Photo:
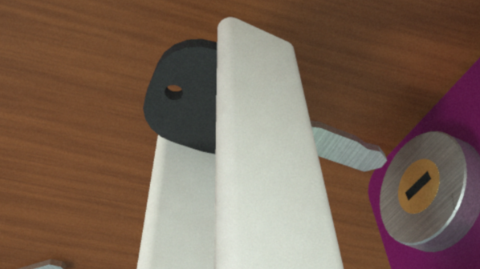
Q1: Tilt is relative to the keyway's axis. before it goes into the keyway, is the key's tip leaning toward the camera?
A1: yes

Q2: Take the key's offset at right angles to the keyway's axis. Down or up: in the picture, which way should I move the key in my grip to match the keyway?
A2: down

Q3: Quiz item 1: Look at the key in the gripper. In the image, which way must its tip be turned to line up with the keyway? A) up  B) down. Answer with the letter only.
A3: B

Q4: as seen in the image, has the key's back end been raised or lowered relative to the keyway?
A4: it's been lowered.

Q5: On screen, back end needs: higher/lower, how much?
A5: Higher, 3°
